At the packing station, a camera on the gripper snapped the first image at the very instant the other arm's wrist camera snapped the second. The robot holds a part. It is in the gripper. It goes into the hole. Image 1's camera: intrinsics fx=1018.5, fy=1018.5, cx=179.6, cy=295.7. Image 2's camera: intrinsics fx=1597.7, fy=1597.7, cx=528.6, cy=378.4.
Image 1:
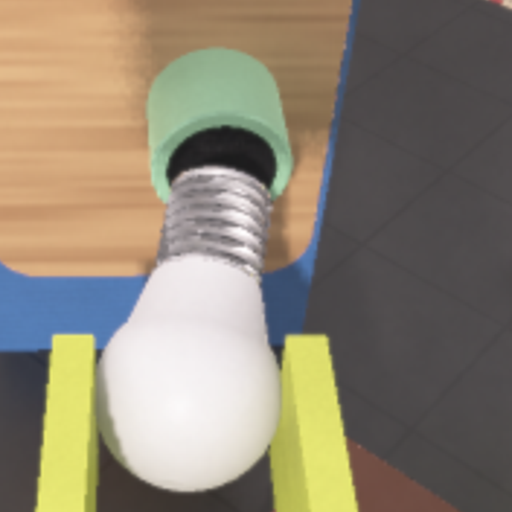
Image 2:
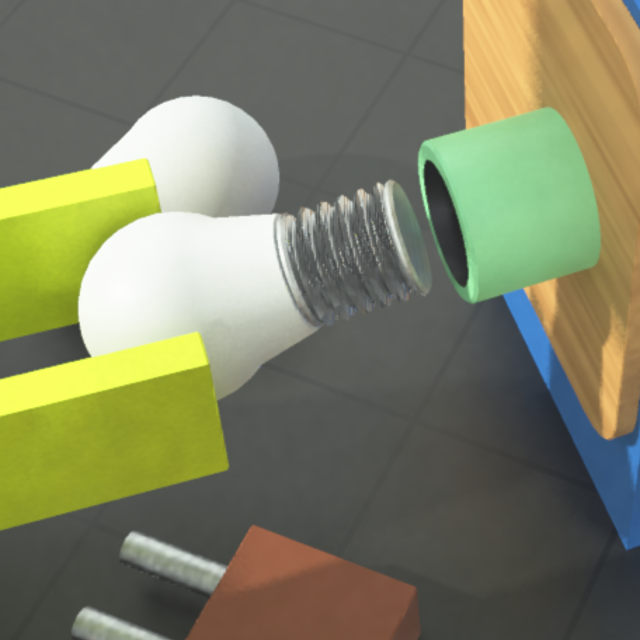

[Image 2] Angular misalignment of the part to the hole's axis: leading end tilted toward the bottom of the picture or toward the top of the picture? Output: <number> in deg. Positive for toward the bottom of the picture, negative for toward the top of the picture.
-1
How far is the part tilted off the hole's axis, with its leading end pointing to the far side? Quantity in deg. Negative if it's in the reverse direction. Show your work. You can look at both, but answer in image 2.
If it were straight, the part would be seen about 80° from end-on
It's seen about 100° from end-on
Its rear end leans 100 - 80 = 20° to the far side, so its leading end points to the near side
=> -20
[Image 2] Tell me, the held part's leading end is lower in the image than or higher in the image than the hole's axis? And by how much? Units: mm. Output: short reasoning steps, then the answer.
Leading end at [412, 236], hole at [445, 223]
Gap along the axis ≈ 3.9 mm
Pushed straight in, it lands at [444, 226]
Its miss has a component of 2.4 px toward the bottom of the picture
Scale that way ≈ 8.85 px/mm
Offset = 2.4 / 8.85 = 0.3 mm
=> 0.3 mm lower
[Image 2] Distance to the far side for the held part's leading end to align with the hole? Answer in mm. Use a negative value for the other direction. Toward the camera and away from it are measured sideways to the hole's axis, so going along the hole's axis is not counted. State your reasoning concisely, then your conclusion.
Image 2: leading end at [412, 236], hole at [445, 223]
Image 1: leading end at [221, 195], hole at [221, 171]
Let g be the gap along the axis, d the offset away from image 2's camera, and s the offset downward in image 2
s ≈ 0.3 mm
In image 2 it looks 4.0 mm out along the axis: 0.98 g + 0.2 d = 4.0
In image 1 it looks -0.5 mm across the axis (right is positive): -0.74 d + 0.67 s = -0.5
Solving: g = 3.9 mm, d = 0.9 mm
=> -0.9
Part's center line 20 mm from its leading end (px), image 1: [198, 330]
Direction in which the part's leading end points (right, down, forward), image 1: [0.16, -0.88, 0.46]
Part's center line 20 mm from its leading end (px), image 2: [249, 287]
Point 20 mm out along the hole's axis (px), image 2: [275, 273]
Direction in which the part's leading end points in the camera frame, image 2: [0.95, -0.29, -0.13]
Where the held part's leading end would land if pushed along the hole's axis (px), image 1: [218, 176]
